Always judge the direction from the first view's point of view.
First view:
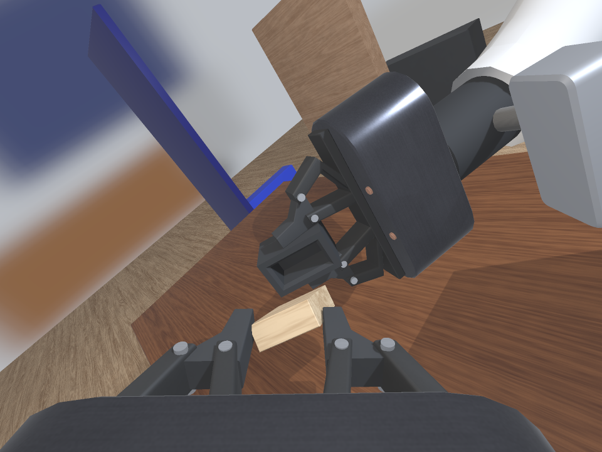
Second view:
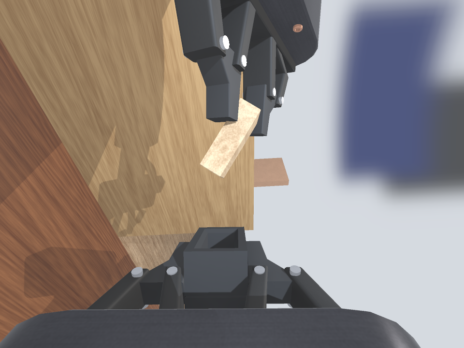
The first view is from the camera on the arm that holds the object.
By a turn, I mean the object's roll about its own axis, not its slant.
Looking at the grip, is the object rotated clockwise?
No
